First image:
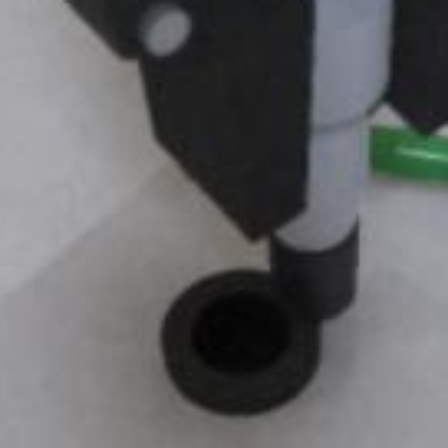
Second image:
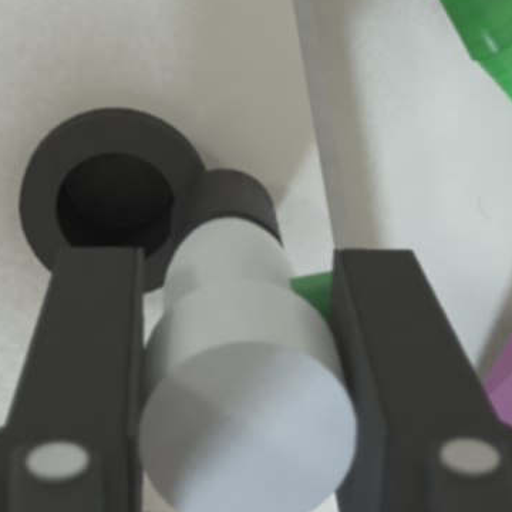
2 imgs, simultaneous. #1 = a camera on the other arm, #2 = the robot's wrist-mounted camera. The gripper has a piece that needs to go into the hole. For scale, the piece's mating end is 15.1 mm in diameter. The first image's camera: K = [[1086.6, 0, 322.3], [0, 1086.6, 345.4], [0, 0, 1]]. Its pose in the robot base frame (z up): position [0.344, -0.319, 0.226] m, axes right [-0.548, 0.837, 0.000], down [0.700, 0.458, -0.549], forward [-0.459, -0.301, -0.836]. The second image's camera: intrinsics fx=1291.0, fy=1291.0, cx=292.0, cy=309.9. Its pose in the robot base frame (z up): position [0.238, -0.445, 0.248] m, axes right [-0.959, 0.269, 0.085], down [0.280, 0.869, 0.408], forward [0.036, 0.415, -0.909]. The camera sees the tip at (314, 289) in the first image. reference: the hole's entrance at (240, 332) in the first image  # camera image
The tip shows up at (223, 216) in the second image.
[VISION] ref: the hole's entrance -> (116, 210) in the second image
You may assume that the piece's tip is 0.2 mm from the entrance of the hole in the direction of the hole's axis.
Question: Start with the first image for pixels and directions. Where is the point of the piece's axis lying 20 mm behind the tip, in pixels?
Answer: (312, 214)
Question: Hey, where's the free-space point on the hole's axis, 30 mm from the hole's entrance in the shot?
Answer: (228, 219)
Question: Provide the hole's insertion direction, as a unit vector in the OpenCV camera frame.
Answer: [0.00, 0.55, 0.84]
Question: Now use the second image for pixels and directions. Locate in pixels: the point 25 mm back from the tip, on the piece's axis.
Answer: (230, 282)
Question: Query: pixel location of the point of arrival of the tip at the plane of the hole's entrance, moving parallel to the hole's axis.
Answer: (223, 216)
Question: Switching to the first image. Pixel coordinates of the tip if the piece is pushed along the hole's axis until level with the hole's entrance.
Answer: (314, 290)
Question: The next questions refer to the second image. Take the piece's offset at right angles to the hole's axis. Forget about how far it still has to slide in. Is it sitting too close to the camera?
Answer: No
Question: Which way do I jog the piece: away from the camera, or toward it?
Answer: toward
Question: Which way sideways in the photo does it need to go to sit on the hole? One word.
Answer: left
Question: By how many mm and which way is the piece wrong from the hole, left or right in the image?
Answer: 15 mm right
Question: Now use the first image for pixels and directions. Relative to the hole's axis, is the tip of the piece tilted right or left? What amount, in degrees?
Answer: 0.2° right
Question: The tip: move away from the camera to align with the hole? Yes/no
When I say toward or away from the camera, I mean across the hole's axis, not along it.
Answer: No
